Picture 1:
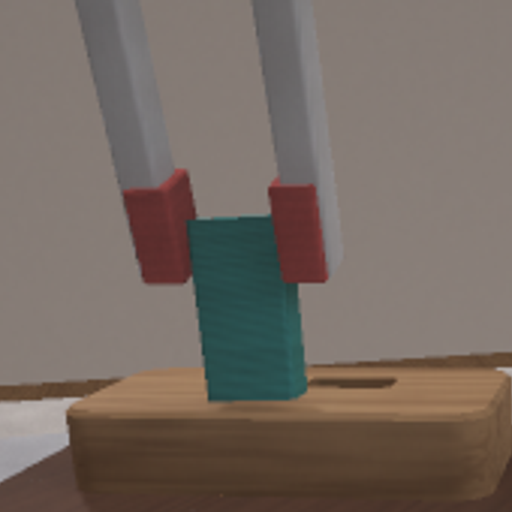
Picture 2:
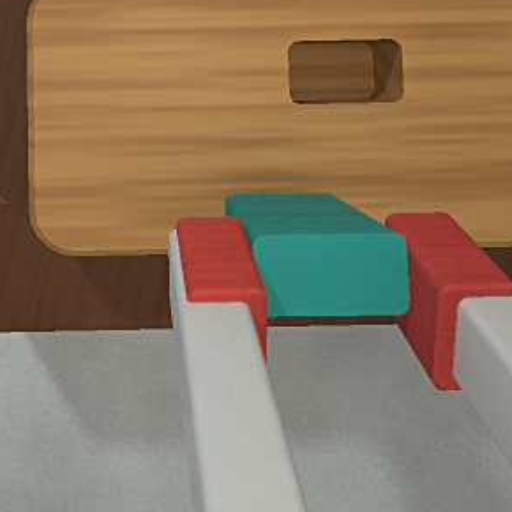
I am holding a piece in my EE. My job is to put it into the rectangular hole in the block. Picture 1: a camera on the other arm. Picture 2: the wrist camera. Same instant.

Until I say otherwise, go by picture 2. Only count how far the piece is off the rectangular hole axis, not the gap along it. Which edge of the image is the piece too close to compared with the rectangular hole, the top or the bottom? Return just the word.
bottom
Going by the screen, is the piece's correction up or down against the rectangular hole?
The correction is up on the screen.
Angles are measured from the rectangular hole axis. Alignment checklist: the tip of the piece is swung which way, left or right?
right
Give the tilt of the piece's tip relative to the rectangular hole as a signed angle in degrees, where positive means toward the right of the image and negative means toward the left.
+2°
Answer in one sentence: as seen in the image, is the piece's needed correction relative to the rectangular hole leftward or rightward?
Its needed correction is rightward.
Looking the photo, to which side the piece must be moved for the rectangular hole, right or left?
Right
